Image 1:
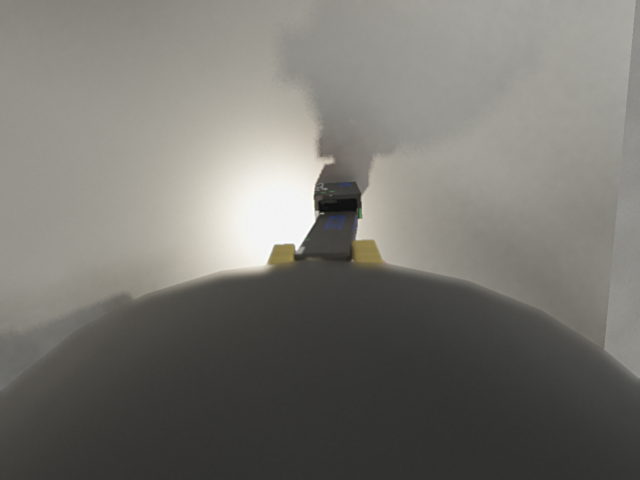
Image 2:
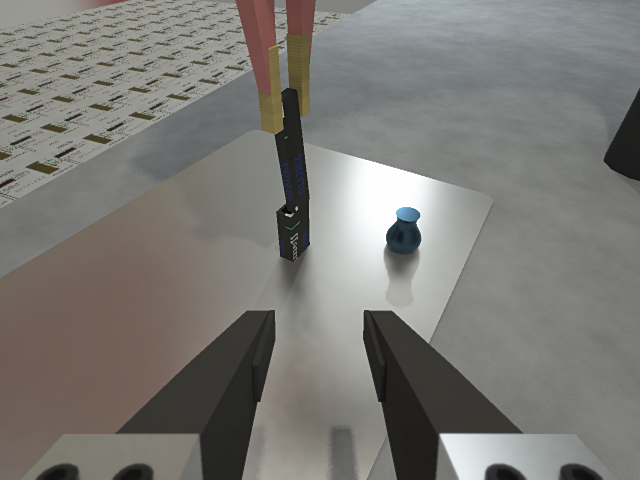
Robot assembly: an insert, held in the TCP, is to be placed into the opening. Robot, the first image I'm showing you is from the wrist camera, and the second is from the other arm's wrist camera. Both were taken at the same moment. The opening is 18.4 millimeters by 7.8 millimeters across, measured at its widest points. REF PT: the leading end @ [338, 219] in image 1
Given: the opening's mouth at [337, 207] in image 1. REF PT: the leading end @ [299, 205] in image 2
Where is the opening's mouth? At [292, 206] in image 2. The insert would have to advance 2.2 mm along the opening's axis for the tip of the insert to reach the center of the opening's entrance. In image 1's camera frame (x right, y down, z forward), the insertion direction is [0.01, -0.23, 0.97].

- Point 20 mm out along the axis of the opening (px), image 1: [339, 216]
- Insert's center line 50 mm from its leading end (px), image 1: [329, 244]
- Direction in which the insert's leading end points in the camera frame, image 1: [0.11, -0.21, 0.97]
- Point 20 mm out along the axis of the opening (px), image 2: [291, 181]
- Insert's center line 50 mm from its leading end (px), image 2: [289, 141]
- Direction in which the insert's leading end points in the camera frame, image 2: [0.07, 0.70, 0.71]
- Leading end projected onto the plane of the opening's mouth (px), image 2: [299, 208]
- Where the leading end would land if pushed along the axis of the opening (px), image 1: [338, 218]
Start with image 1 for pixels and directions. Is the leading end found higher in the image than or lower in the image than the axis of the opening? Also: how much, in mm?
Lower, 5 mm
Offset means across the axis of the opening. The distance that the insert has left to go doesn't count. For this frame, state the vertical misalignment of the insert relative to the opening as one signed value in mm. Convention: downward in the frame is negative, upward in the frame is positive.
-5 mm
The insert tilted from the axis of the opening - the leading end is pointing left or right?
Right
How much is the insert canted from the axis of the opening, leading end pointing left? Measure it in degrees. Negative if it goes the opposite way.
-6
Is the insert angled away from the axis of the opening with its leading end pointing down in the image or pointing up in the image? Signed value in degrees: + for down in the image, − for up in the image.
1
